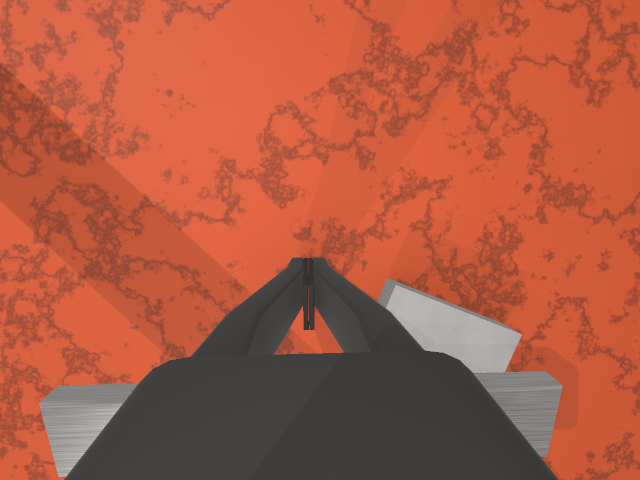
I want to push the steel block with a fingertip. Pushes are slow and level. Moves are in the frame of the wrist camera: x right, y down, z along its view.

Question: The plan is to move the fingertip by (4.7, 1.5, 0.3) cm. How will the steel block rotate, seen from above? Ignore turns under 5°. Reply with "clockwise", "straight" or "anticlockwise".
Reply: straight

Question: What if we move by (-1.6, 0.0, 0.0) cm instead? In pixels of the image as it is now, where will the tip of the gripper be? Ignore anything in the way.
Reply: (279, 275)

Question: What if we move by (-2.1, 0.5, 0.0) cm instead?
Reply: (269, 285)

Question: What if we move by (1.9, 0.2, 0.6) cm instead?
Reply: (343, 278)

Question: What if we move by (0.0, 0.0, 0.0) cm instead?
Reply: (308, 275)
